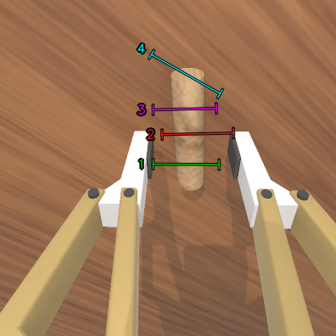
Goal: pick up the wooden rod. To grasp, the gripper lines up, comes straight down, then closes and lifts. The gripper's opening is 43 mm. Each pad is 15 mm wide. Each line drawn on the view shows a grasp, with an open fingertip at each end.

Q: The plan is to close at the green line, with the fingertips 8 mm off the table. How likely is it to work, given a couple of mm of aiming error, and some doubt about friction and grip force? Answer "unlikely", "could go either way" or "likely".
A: likely
